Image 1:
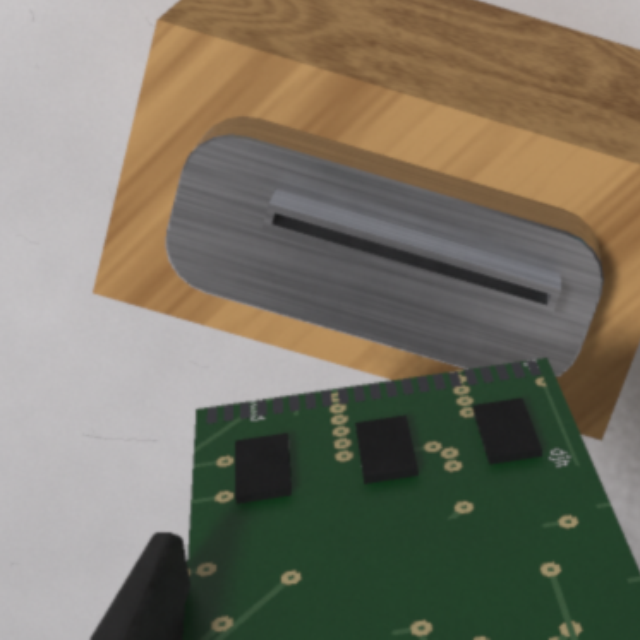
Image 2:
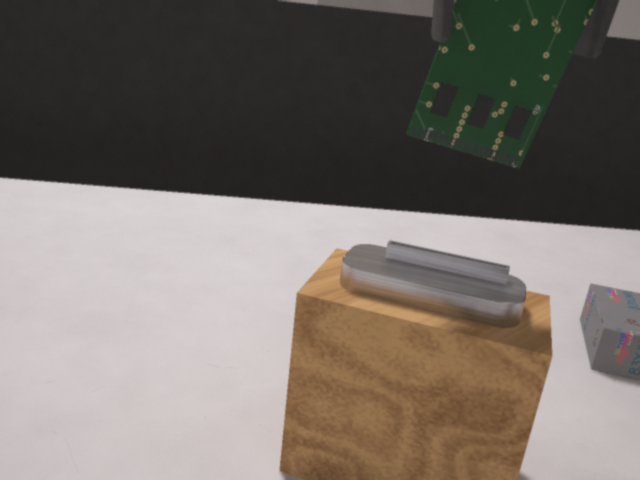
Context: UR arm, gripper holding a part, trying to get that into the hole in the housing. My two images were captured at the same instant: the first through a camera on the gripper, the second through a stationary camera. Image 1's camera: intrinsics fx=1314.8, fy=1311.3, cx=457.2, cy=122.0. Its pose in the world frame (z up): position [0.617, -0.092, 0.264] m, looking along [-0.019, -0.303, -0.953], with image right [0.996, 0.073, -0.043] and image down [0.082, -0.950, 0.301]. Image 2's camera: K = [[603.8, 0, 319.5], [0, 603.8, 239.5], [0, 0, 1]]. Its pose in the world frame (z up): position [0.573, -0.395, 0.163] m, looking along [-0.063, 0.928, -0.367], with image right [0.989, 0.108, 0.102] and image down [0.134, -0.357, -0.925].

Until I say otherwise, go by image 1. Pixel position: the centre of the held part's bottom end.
[374, 387]
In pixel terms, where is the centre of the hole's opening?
[412, 259]
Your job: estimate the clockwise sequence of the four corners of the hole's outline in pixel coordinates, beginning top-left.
[274, 212], [551, 294], [547, 305], [271, 224]
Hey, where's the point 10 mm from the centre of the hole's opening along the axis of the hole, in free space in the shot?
[406, 286]
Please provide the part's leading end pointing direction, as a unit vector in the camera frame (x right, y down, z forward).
[-0.15, -0.34, 0.93]
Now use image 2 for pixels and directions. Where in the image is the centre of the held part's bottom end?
[463, 151]
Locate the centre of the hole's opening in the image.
[447, 254]
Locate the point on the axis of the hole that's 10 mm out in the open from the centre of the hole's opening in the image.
[452, 230]
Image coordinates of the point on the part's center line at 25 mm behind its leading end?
[491, 84]
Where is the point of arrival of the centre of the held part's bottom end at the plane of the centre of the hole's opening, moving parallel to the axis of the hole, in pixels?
[443, 253]
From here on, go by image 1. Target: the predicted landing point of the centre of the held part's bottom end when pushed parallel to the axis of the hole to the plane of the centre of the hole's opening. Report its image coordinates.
[402, 258]
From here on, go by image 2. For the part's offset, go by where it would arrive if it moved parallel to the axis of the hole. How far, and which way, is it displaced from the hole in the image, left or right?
1.5 mm left
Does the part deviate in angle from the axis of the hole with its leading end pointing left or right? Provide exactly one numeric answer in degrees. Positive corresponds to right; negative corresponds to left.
-12
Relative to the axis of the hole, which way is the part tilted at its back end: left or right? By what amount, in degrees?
12° right
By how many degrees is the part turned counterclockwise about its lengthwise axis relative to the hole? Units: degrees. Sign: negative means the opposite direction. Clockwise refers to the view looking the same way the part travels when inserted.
21
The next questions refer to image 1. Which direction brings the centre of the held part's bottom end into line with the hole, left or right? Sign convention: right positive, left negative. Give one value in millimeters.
1.5
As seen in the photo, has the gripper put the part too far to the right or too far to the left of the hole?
It has put it too far to the left.
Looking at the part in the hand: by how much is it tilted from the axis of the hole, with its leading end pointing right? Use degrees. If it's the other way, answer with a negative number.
-12
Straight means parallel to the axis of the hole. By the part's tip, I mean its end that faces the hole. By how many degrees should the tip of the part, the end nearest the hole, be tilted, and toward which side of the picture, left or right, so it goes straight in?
12° to the right
